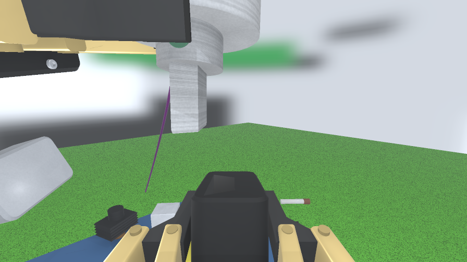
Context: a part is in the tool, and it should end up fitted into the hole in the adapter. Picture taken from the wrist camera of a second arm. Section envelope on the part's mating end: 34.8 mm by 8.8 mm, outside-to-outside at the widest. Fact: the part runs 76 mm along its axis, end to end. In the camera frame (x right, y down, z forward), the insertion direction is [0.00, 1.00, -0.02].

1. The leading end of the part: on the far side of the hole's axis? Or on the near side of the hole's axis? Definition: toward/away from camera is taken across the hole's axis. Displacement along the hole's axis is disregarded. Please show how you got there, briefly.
Tip at (193, 127), hole at (222, 182)
Gap along the axis ≈ 28.4 mm
Pushed straight in, it lands at (193, 191)
Its miss has a component of 7.4 px to the near side
Scale that way ≈ 0.55 px/mm
Offset = 7.4 / 0.55 = 13.5 mm
=> Near side
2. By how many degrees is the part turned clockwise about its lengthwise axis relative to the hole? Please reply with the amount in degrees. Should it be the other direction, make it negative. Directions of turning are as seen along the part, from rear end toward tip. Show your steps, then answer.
Across its tip, its midline runs from (183, 127) to (202, 128)
Matched to the hole, that would run from (183, 127) to (202, 128)
So it's rolled about 0°
=> 0
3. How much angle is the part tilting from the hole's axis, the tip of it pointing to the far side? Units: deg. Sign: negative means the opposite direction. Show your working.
If it were straight, the part would be seen about 92° from end-on
It's seen about 82° from end-on
Its rear end leans 92 - 82 = 10° to the near side, so its tip points to the far side
=> +10
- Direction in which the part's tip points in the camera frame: [-0.02, 0.99, 0.15]
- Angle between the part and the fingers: 90 deg
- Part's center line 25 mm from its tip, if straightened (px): (193, 72)
